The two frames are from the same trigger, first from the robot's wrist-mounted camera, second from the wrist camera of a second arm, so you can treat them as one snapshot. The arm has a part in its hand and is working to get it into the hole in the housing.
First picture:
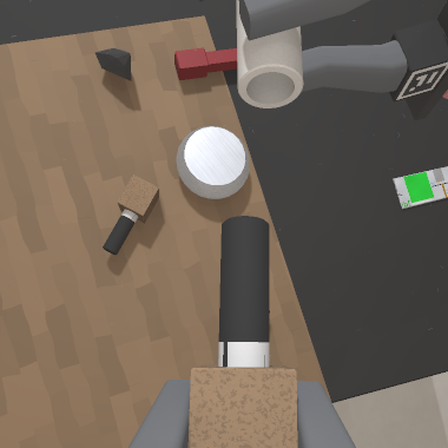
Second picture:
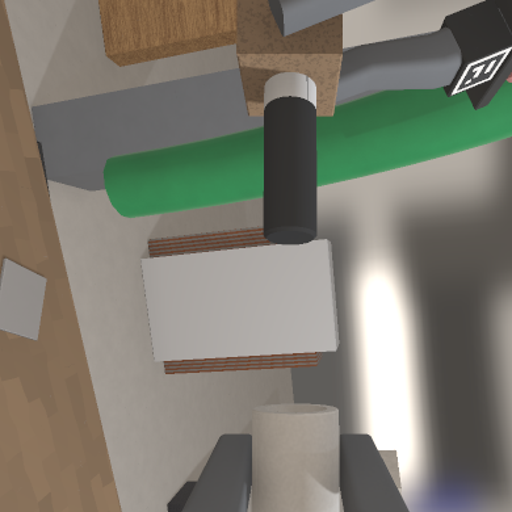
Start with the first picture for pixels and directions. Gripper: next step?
Move the part 8.0 mm right and 0.9 mm to the near side. Then slide it straight in.
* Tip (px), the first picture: (245, 223)
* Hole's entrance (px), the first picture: (270, 89)
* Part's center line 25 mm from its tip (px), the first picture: (244, 315)
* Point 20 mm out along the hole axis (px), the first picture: (272, 153)
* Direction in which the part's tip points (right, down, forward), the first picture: [0.01, -0.98, 0.18]
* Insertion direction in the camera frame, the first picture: [-0.02, -0.98, 0.18]
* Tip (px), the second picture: (290, 238)
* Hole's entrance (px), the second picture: (295, 408)
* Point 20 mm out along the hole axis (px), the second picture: (295, 316)
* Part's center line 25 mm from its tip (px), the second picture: (290, 139)
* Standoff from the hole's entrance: 39.7 mm
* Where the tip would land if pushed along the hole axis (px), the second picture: (290, 404)
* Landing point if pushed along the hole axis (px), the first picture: (242, 92)
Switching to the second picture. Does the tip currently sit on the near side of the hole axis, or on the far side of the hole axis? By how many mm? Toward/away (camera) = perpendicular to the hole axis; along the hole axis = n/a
7.9 mm to the far side
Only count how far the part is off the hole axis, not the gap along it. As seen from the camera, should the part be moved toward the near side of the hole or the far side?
near
